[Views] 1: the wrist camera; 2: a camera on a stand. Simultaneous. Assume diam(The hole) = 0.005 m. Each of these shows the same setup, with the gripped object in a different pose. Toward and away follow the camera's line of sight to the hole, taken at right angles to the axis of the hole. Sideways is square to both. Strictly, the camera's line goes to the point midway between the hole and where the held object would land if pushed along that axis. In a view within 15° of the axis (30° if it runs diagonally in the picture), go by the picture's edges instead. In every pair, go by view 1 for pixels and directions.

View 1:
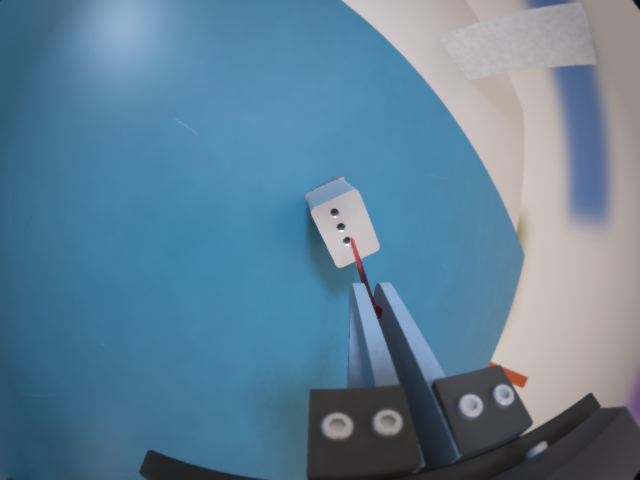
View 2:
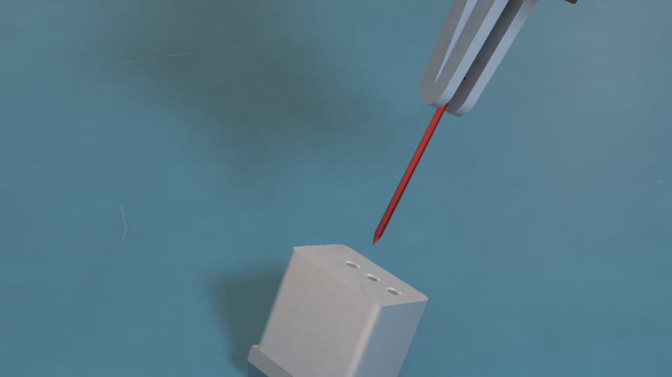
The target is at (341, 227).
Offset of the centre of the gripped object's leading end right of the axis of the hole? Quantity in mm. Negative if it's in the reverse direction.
2.0
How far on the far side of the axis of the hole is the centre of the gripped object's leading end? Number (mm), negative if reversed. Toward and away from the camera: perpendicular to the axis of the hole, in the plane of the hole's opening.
3.7
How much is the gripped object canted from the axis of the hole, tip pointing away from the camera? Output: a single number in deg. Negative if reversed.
4
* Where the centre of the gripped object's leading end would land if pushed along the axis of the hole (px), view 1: (346, 230)

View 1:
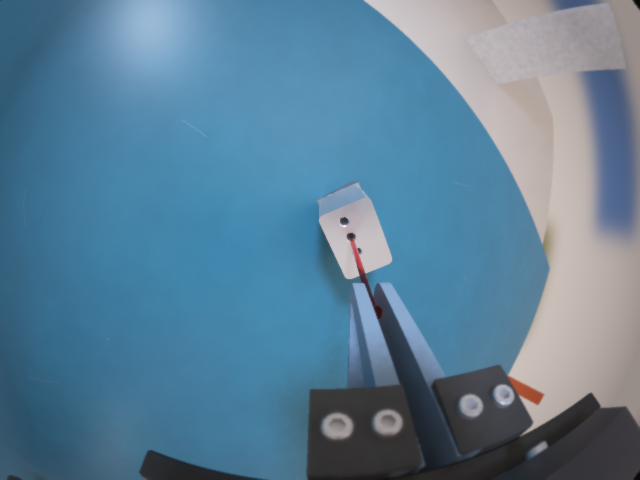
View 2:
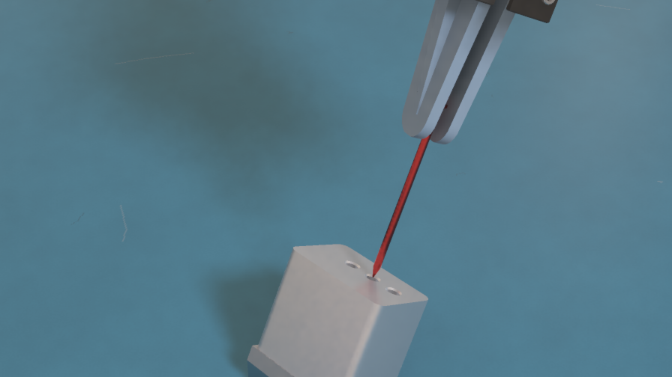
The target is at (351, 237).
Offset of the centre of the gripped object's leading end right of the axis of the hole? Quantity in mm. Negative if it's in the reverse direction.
0.0
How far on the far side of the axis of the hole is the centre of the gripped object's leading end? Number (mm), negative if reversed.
0.0
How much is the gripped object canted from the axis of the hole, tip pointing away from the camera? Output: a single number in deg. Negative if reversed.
0
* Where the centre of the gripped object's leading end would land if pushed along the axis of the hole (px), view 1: (351, 237)

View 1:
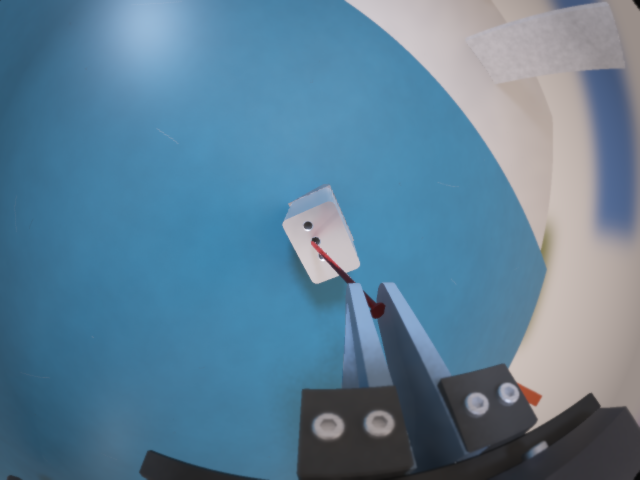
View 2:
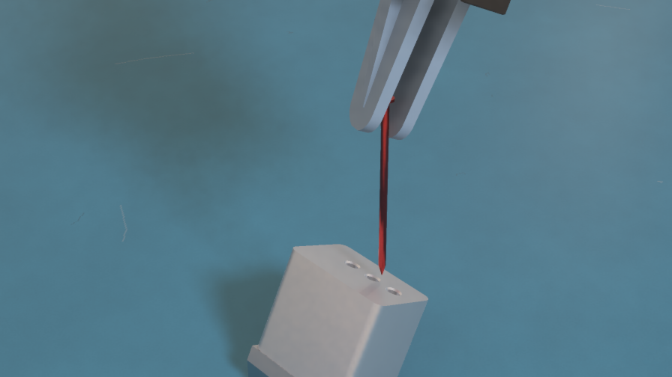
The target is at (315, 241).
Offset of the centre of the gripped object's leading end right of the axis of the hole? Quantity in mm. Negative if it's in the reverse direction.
-2.6
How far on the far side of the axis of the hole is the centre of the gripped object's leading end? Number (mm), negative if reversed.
-0.8
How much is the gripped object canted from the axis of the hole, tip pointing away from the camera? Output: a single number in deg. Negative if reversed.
3
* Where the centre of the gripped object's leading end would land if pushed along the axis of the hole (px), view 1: (311, 239)

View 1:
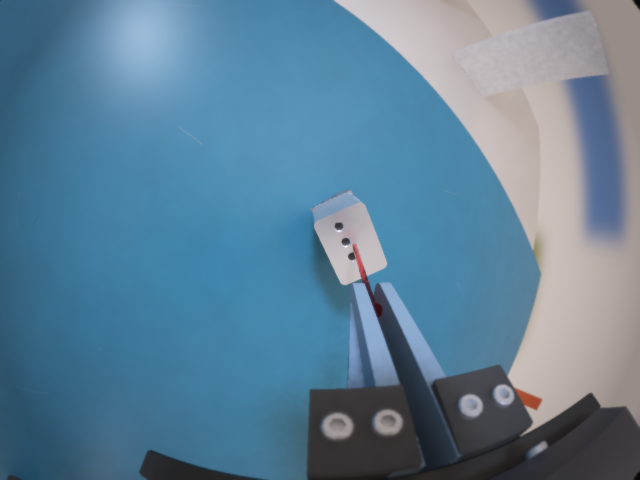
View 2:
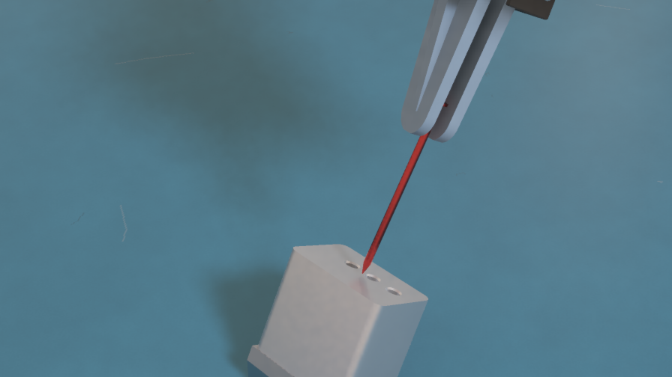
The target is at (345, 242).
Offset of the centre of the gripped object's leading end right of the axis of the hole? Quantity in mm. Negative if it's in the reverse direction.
3.9
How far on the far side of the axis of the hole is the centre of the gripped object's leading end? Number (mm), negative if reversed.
2.5
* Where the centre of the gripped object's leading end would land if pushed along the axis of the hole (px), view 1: (353, 242)

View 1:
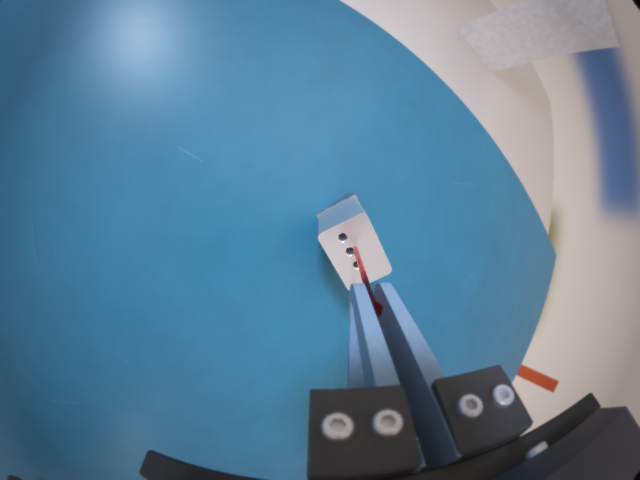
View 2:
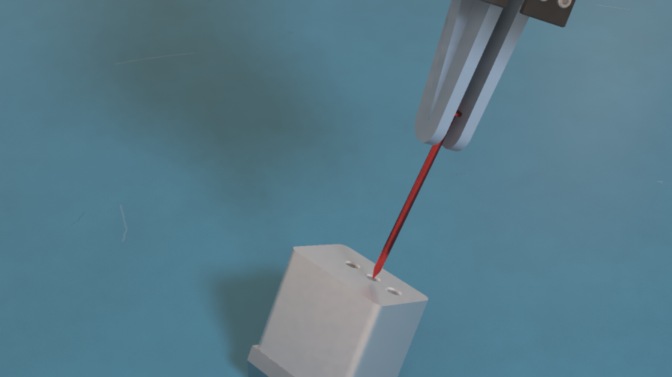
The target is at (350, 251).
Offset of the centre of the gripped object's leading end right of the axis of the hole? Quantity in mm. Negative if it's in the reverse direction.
3.5
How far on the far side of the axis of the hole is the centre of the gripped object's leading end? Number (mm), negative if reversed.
-3.5
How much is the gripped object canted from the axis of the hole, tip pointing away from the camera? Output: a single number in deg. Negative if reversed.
6
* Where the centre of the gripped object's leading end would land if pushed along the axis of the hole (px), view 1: (354, 244)

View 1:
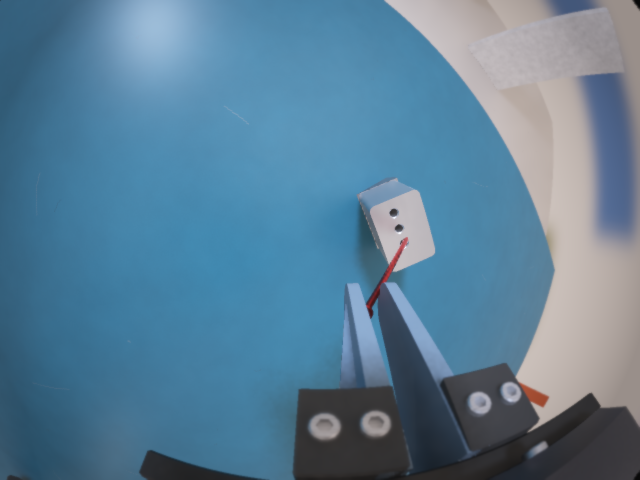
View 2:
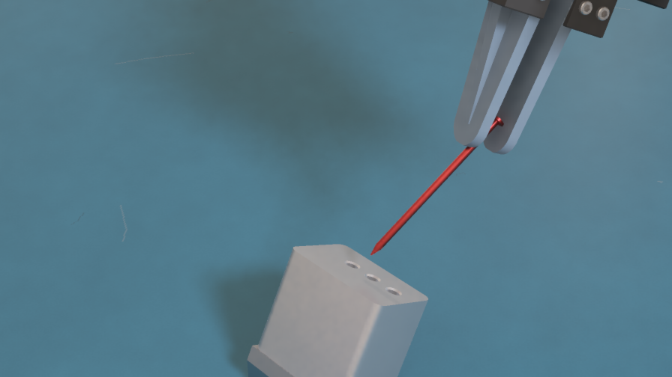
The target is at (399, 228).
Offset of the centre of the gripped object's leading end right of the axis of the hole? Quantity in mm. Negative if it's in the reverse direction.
2.8
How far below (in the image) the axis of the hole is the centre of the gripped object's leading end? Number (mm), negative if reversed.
2.3
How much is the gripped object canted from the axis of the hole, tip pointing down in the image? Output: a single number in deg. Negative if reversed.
-5
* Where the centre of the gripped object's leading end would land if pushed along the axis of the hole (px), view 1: (403, 232)
